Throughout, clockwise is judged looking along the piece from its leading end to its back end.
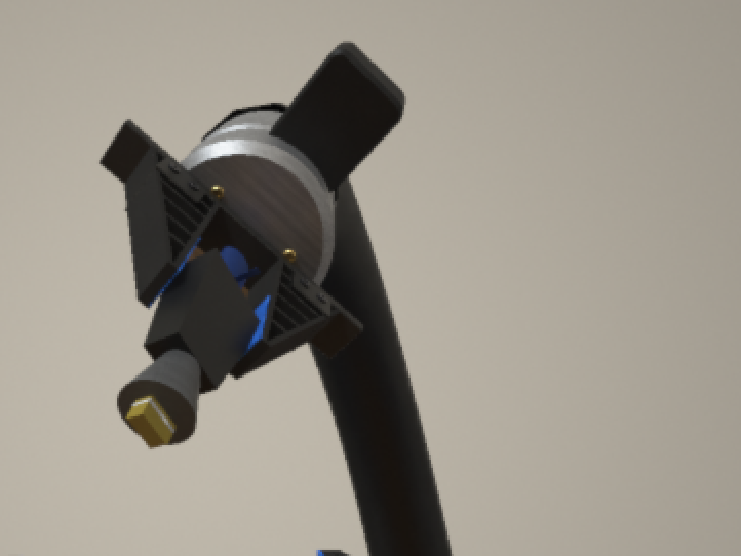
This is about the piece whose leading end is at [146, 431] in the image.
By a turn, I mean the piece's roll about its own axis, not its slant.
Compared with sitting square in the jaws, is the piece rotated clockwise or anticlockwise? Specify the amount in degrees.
Clockwise, 21 deg

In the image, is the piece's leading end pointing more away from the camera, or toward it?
Toward
